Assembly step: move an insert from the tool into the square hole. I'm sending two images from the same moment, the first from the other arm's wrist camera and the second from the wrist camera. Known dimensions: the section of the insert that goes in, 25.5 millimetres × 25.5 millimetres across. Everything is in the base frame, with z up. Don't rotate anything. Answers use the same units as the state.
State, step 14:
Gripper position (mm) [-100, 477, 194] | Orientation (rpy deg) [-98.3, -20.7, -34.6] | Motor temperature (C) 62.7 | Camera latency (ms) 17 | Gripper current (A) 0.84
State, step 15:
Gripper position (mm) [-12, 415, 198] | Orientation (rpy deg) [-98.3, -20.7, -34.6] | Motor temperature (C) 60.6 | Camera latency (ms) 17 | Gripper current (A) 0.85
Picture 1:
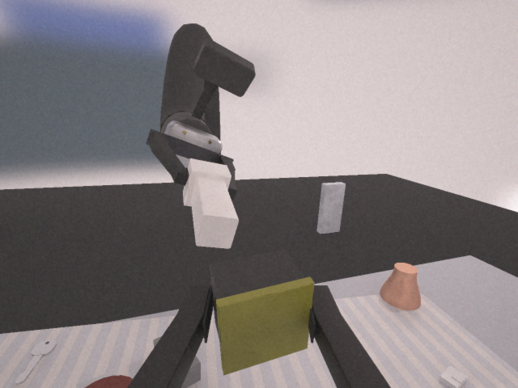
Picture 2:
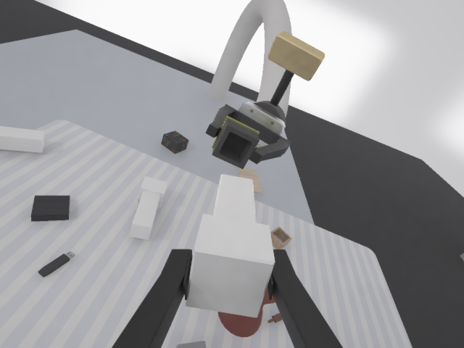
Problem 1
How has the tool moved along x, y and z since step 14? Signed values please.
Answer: [88, -62, 4]
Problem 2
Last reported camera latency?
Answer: 17 ms
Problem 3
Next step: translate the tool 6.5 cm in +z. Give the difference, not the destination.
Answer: [0, 0, 65]
